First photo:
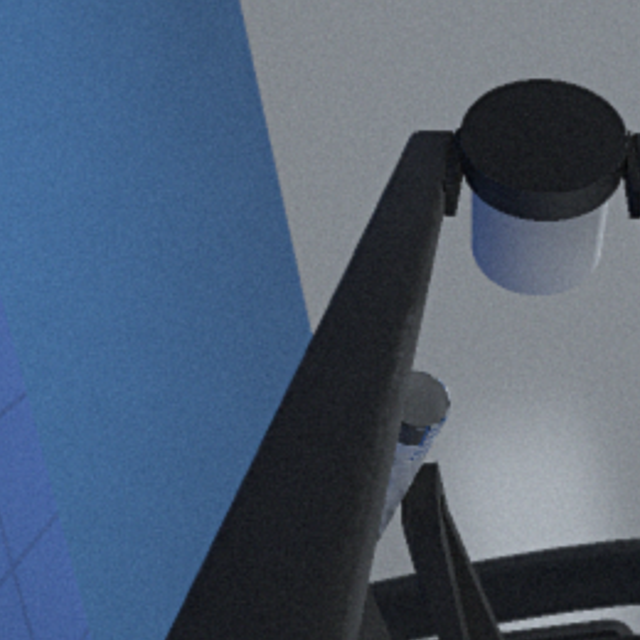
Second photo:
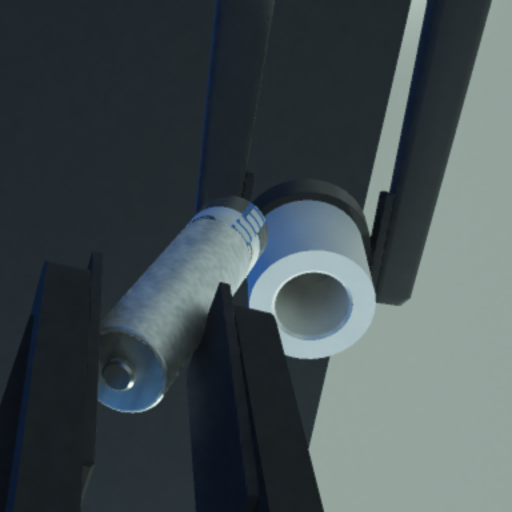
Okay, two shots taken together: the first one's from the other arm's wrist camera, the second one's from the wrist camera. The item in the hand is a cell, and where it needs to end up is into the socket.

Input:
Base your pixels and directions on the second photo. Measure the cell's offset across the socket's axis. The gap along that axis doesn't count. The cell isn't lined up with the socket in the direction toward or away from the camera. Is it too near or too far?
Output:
Too near
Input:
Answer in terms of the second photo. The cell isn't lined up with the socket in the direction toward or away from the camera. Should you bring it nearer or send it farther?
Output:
Farther
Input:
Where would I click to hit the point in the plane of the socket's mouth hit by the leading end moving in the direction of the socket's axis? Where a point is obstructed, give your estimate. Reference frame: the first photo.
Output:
(414, 340)
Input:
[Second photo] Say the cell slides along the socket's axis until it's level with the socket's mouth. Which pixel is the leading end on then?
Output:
(230, 183)
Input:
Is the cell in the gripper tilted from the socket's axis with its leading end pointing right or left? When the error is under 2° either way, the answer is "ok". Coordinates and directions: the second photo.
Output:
right
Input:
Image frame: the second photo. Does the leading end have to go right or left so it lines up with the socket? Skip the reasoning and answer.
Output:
right
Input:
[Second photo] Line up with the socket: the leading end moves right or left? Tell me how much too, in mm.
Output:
11 mm right
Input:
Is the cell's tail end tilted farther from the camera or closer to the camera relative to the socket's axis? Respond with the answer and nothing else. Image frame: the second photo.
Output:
closer
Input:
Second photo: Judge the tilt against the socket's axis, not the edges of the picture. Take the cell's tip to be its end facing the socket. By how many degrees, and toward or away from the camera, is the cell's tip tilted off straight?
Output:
8 degrees, away from the camera.
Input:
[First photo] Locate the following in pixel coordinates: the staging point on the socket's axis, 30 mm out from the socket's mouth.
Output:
(528, 350)
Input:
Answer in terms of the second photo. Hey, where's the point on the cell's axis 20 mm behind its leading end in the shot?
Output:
(189, 285)
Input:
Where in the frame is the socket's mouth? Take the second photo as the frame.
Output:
(312, 306)
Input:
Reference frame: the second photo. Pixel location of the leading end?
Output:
(232, 230)
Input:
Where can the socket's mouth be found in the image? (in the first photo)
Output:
(536, 243)
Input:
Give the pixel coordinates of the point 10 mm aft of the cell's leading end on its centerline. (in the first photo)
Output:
(402, 431)
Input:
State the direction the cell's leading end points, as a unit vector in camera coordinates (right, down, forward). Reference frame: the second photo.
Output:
[0.33, -0.46, 0.82]
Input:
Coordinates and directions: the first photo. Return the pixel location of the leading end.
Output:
(419, 398)
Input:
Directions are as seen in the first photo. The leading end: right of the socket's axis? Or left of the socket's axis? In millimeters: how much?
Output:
18 mm left
